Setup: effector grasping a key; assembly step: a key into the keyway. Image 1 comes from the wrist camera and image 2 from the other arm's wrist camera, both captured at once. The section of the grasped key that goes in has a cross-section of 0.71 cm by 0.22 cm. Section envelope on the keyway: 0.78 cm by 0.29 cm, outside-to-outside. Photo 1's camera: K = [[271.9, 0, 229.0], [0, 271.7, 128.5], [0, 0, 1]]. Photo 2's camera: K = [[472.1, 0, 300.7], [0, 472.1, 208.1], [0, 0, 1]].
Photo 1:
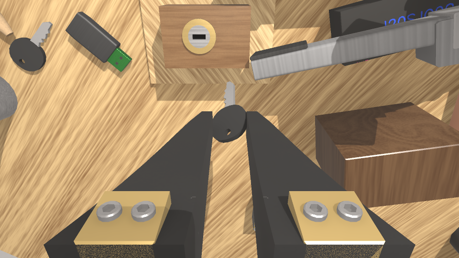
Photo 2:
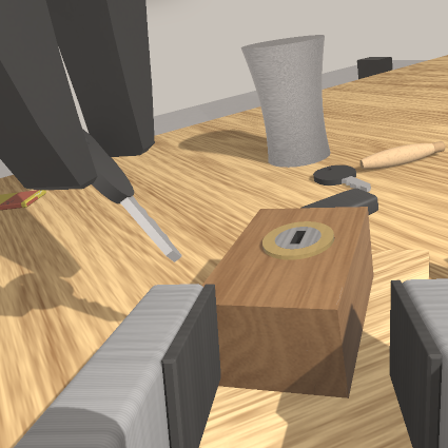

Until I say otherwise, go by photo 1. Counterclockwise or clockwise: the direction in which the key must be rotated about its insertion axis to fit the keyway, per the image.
clockwise
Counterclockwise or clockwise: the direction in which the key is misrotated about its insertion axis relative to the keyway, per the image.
counterclockwise
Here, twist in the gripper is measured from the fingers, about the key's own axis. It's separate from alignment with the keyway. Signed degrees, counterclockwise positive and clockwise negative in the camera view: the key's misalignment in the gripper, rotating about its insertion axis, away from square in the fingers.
30°
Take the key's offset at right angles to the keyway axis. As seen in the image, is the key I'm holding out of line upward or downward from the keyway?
downward
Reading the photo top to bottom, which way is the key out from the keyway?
Toward the bottom
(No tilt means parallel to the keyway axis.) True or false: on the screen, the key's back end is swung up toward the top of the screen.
False
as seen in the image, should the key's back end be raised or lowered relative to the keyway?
it should be raised.
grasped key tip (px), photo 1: [229, 82]
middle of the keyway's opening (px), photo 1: [199, 36]
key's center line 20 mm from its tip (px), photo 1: [229, 108]
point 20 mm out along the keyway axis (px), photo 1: [195, 42]
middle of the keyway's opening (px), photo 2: [297, 237]
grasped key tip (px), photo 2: [178, 258]
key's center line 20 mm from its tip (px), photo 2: [126, 198]
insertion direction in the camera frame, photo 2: [0.13, 0.91, 0.40]
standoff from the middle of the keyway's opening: 3.4 mm
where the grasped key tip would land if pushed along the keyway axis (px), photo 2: [181, 270]
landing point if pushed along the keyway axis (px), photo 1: [229, 81]
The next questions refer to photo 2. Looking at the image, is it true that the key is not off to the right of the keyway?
Yes
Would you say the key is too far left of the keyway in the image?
Yes
